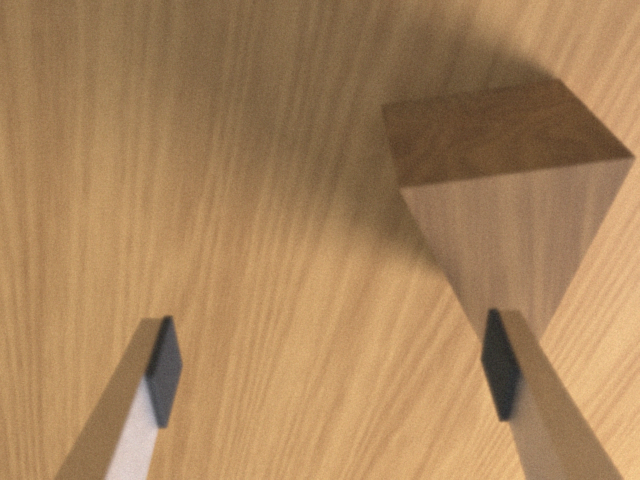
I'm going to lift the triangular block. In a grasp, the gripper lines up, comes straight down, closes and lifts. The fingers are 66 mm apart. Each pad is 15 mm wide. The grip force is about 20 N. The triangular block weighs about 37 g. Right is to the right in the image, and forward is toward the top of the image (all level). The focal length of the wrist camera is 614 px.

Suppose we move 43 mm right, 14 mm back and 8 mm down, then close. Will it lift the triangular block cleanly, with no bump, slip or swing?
Yes
